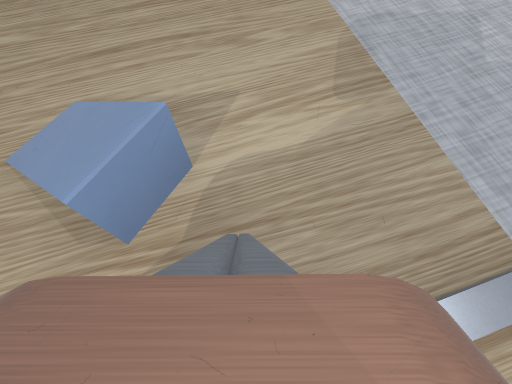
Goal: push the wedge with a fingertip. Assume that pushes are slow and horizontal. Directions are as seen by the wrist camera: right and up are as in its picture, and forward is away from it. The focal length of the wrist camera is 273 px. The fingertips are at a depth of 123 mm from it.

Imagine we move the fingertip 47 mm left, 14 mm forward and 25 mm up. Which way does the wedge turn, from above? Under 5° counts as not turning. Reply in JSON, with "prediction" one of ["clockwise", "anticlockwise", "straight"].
{"prediction": "straight"}
